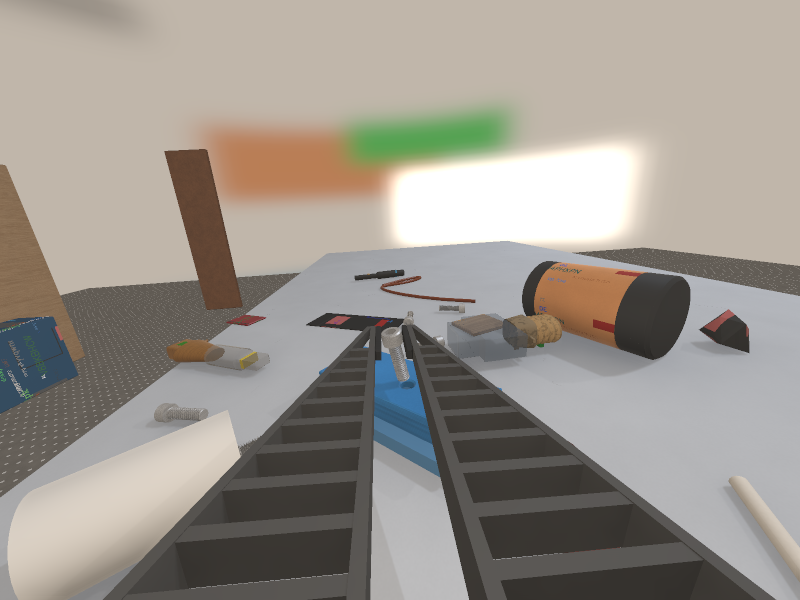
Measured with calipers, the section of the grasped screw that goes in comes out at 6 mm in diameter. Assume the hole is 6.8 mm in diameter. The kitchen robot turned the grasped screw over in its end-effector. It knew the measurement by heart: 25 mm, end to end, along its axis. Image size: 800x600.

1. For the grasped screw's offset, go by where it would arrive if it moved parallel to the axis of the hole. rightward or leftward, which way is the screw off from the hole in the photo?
leftward
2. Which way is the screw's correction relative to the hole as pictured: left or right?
Right
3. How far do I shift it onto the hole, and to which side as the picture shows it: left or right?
1.5 mm to the right
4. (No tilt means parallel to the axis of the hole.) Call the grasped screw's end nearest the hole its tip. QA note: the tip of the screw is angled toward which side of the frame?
Right
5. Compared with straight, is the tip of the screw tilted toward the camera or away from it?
The tip is tilted 6° away from the camera.
